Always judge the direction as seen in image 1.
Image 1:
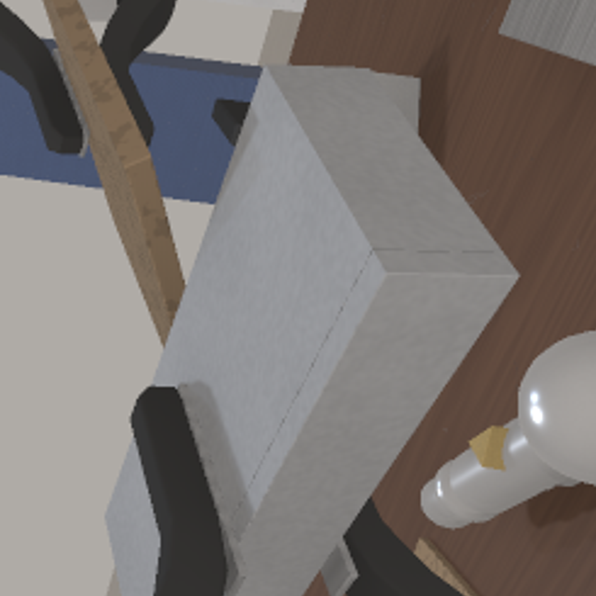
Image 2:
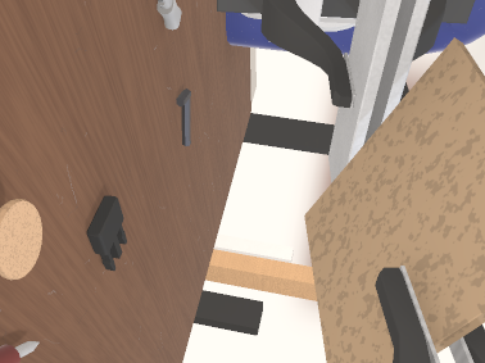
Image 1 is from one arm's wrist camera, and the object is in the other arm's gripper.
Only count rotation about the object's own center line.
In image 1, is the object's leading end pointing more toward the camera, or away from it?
toward
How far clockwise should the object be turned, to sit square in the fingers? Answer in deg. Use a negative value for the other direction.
27
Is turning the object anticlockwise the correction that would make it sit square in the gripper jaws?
no
